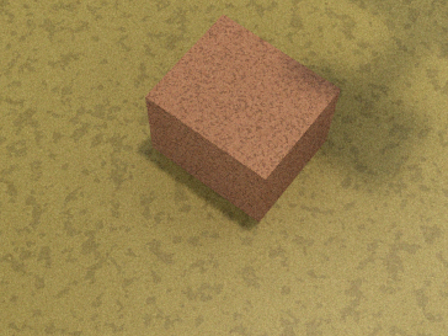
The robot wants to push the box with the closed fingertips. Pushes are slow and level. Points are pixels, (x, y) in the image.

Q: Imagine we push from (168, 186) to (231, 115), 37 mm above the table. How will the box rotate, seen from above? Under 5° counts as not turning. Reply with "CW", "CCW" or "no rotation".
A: no rotation
